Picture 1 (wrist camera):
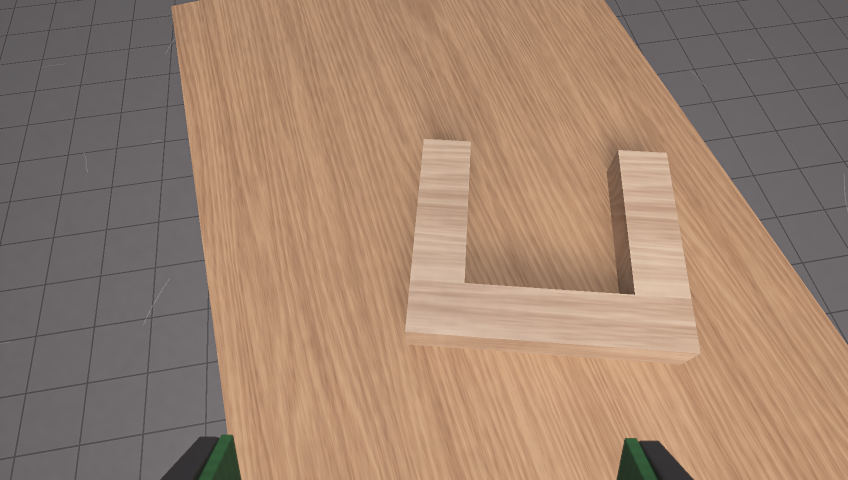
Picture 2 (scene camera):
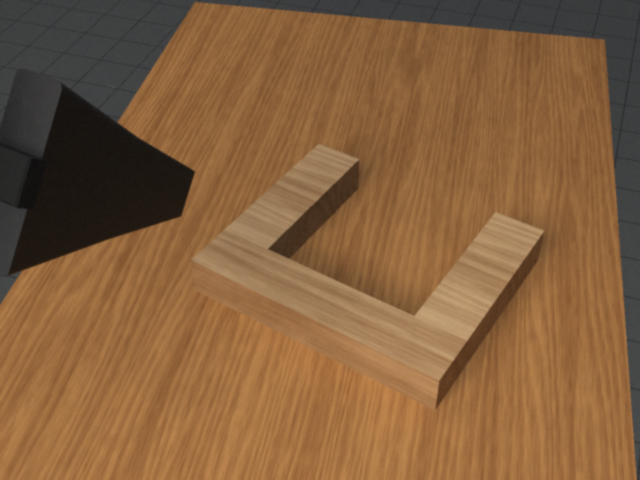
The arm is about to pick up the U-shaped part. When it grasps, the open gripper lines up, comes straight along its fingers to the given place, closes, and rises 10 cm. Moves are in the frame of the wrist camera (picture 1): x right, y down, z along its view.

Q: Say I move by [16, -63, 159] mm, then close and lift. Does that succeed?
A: Yes.

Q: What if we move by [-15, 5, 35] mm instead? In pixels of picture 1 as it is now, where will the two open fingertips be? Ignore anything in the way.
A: [229, 425] and [513, 427]

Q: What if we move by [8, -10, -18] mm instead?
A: [250, 450] and [711, 454]
